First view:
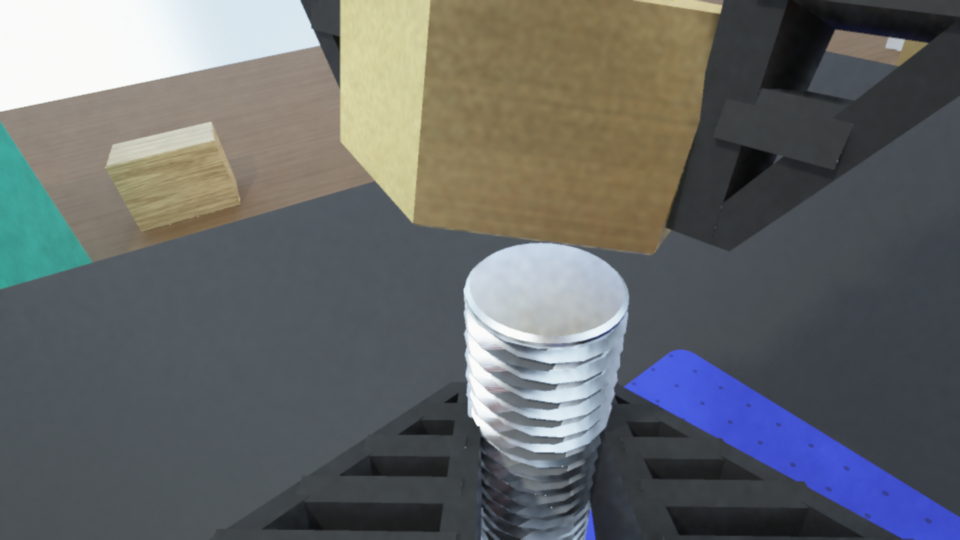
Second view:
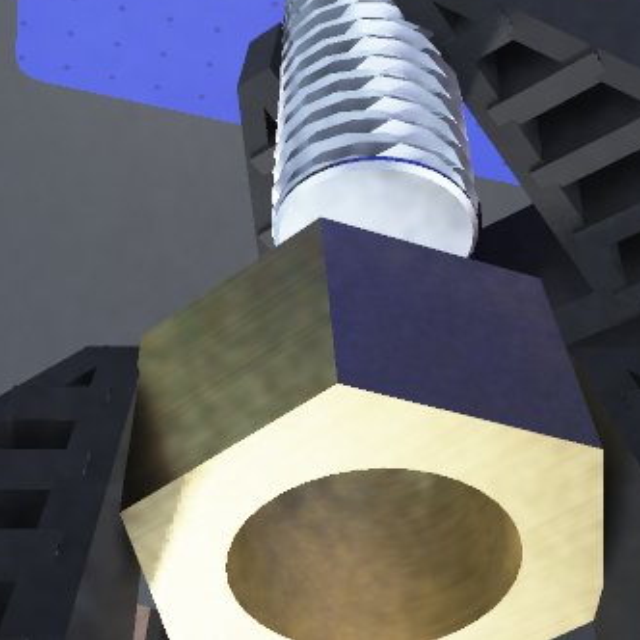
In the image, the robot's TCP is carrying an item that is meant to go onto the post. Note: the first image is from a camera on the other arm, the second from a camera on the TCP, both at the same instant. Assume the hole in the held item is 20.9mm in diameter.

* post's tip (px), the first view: [546, 284]
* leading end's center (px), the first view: [523, 169]
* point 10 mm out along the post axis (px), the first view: [551, 209]
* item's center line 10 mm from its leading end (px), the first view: [541, 66]
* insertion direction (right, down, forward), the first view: [0.01, 0.82, 0.58]
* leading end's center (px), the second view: [352, 385]
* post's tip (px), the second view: [375, 238]
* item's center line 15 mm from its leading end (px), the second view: [370, 541]
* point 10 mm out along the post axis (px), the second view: [379, 324]
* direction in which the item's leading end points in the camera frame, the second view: [-0.02, -0.53, 0.85]
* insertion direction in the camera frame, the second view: [0.04, -0.66, 0.75]
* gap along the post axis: 15 mm
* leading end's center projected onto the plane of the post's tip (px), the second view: [349, 254]
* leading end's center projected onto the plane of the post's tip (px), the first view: [518, 285]
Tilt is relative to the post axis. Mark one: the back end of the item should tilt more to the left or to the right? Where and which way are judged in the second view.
left
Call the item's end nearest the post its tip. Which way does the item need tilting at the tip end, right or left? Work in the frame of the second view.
Right
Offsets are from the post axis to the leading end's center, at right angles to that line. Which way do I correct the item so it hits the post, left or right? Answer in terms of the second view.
right
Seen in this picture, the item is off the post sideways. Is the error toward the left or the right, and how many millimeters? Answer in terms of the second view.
Toward the left, 2 mm
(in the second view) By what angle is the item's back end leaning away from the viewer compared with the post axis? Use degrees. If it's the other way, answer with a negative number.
-9
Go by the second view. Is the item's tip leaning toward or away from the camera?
It's leaning away from the camera.
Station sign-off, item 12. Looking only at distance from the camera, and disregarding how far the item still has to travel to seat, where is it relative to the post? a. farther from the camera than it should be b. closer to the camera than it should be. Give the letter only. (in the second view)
a
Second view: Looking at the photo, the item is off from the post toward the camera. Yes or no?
No
